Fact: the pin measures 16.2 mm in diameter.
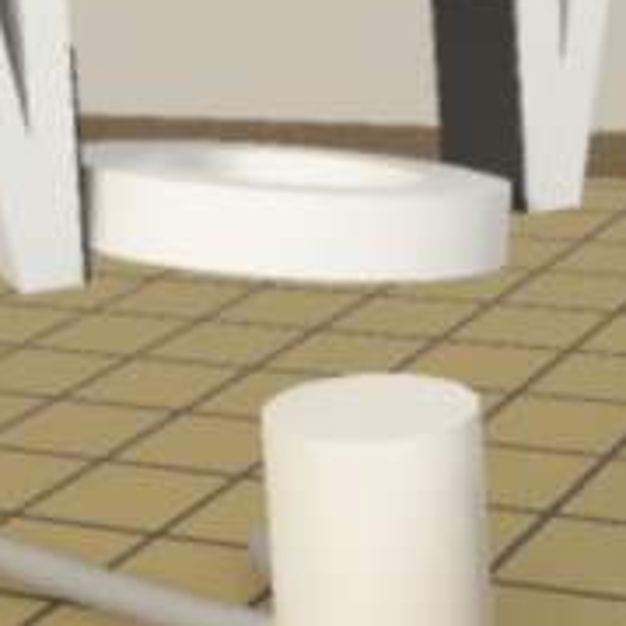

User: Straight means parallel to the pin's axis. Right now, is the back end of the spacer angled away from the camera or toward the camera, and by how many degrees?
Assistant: Away from the camera, 6 degrees
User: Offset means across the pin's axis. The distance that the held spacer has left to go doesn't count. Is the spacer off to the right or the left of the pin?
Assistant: It's off to the left.
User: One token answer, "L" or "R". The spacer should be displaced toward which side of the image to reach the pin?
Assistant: R
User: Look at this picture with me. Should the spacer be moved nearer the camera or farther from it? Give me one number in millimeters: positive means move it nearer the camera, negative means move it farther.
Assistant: -5 mm
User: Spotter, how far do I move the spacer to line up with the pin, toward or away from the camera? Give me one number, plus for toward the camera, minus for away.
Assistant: -5 mm
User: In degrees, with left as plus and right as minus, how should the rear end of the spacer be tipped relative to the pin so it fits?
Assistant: +8°
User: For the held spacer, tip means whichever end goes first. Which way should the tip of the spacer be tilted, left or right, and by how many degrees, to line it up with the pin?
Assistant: Right, 8 degrees
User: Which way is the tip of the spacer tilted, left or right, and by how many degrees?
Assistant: Left, 8 degrees
